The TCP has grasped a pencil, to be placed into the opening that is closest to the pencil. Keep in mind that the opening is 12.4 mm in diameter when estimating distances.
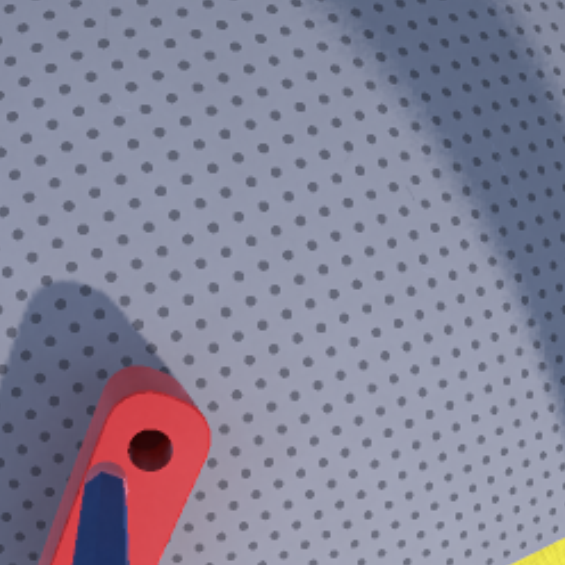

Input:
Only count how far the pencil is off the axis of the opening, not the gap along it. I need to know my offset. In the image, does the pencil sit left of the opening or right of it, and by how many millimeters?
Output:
Left of it, 12 mm

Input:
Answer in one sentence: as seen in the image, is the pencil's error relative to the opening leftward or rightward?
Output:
Its error is leftward.

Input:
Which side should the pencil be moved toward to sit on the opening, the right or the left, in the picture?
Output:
right

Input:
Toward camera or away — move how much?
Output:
3 mm away from the camera.

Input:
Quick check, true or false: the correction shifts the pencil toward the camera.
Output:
False

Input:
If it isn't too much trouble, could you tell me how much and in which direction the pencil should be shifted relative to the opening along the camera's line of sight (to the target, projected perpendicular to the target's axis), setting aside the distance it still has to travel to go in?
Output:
3 mm away from the camera
